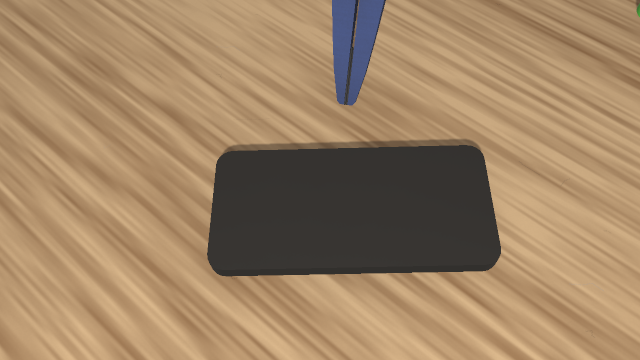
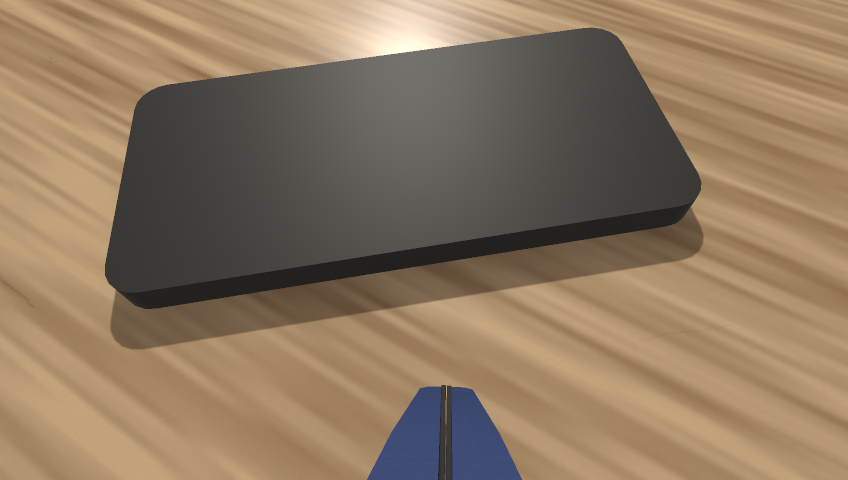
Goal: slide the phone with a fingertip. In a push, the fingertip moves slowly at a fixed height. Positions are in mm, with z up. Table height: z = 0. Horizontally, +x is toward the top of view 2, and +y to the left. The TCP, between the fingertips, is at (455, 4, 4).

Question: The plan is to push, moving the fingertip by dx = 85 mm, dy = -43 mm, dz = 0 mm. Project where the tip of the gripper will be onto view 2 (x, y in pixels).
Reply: (588, 99)

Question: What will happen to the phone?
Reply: It slides, and turns counterclockwise by about 30° (seen from above).
